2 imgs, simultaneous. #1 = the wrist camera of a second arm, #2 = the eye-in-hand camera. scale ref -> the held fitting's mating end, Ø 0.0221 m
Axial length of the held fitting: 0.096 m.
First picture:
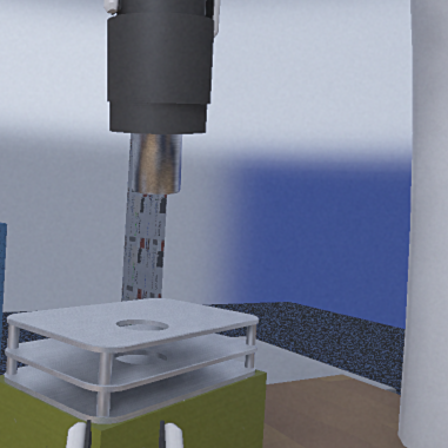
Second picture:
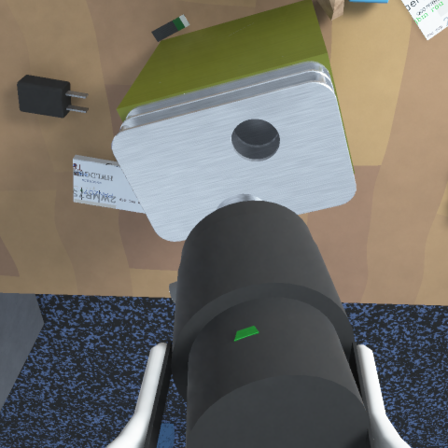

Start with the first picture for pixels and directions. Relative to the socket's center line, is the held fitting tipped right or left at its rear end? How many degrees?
Left, 2°

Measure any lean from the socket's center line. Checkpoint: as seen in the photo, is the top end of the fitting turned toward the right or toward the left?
left

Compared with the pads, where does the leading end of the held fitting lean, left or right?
Right

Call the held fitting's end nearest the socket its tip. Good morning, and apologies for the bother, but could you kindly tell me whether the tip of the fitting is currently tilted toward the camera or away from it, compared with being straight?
Away

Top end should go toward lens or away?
away

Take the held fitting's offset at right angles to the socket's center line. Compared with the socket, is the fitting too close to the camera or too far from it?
Too far

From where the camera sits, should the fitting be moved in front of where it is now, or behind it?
in front
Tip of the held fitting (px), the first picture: [156, 190]
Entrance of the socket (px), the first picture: [142, 324]
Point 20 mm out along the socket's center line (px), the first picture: [145, 281]
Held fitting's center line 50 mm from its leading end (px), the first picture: [159, 77]
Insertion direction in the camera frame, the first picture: [-0.06, 1.00, 0.02]
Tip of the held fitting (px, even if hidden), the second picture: [241, 218]
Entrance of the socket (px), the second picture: [255, 140]
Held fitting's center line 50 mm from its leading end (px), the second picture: [255, 300]
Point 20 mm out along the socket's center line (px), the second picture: [254, 161]
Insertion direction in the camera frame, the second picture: [-0.01, -0.53, 0.85]
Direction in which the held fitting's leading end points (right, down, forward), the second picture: [-0.15, -0.37, 0.91]
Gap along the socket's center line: 61.5 mm
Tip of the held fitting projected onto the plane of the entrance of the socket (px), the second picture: [248, 141]
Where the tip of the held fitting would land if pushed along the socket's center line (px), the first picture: [148, 324]

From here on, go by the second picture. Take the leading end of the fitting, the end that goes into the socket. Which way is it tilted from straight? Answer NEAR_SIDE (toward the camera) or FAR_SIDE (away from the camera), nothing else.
FAR_SIDE

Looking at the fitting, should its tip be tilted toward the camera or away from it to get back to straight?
toward

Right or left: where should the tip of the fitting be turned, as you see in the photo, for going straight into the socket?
right

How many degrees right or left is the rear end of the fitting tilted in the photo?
7° right.
